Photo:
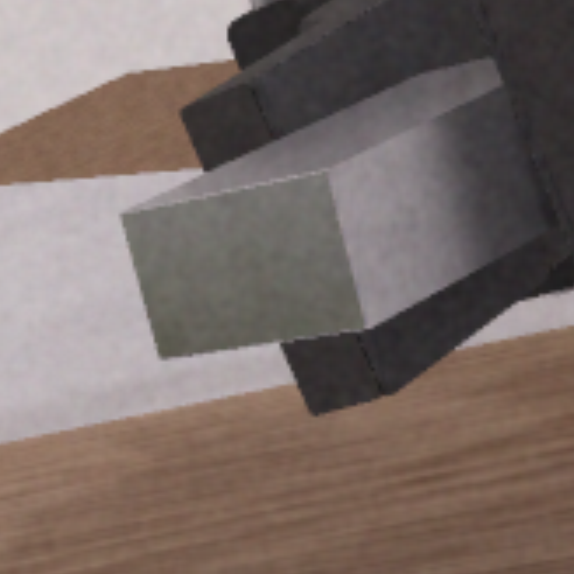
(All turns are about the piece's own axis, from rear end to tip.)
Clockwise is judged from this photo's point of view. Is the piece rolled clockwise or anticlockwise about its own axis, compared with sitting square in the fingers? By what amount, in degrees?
7° clockwise
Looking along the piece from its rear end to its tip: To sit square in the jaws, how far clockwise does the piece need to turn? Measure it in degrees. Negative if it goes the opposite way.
7
